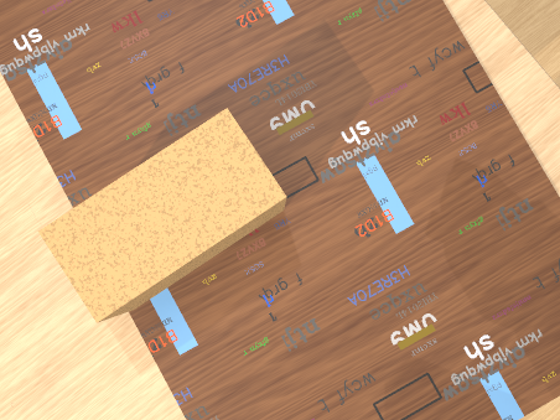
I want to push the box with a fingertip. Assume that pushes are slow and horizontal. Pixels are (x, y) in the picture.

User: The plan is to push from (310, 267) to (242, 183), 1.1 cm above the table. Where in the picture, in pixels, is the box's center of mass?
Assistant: (175, 219)

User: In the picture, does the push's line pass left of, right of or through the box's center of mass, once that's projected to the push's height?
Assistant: Right of it

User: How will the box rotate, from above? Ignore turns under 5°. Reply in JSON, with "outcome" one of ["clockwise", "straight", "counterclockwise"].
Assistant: {"outcome": "counterclockwise"}
